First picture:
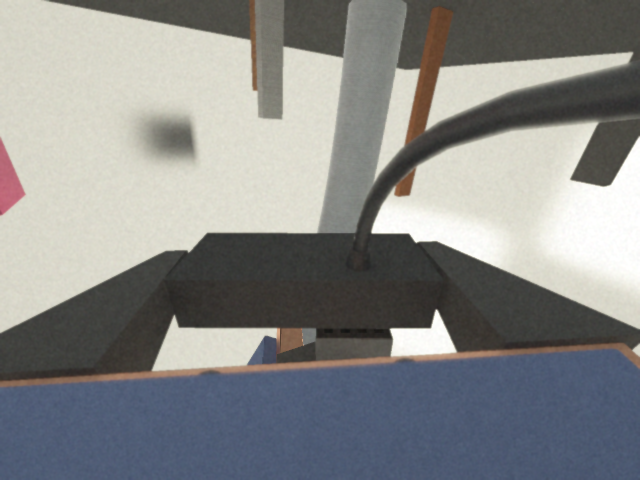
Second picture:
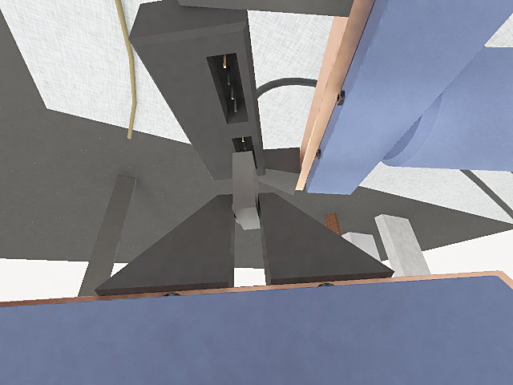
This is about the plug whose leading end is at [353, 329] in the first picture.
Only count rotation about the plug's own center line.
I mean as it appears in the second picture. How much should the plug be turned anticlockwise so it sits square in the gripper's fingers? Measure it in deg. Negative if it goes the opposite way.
-7

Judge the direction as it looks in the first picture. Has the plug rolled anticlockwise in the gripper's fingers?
No

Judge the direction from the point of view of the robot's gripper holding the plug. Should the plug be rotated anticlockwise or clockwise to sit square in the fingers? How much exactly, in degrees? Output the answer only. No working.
7° clockwise

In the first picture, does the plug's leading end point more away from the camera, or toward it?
Toward
